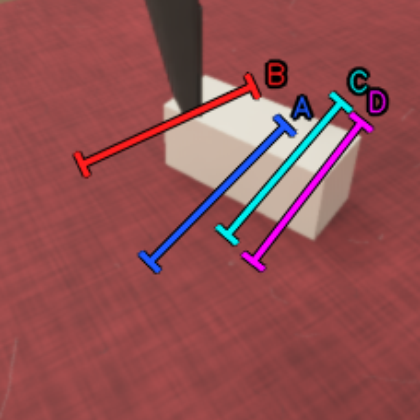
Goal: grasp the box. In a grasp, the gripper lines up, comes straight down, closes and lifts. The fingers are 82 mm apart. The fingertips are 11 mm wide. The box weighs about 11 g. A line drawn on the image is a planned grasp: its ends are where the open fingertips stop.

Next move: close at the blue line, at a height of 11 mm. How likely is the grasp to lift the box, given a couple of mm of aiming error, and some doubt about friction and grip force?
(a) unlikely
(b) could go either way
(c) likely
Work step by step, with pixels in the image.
Open fingertips: [149, 261] and [284, 125]
Way in: clear.
The fingers overlap it by 16 mm from their tips.
Width at the pads: 25 mm
Once gripped, the pads press on it head-on.
Weight: about 11 g
Center of mass: [255, 151], 0 mm horizontally from the middle of where it's gripped
The pads can hold that.
Answer: c
